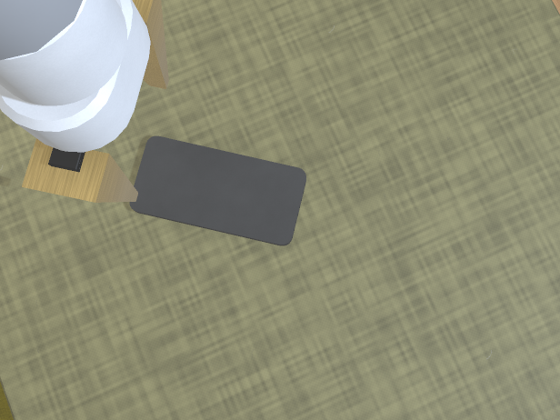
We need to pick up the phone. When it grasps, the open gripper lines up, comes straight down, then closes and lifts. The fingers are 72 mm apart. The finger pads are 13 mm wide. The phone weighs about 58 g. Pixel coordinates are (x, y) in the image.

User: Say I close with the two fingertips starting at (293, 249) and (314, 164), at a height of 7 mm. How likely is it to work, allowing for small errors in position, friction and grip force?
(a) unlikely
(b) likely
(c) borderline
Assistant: a
